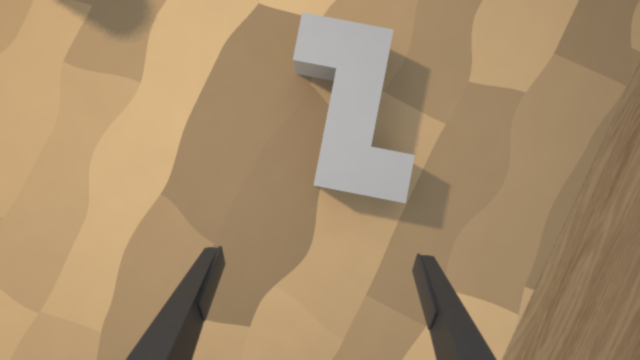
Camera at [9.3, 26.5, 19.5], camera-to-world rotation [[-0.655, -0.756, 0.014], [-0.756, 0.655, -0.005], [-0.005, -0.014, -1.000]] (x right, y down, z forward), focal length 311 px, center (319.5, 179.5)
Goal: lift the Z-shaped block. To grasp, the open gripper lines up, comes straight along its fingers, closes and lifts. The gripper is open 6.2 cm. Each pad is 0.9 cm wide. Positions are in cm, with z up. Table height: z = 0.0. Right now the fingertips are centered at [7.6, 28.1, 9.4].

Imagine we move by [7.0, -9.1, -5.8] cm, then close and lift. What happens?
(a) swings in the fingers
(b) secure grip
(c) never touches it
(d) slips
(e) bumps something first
c
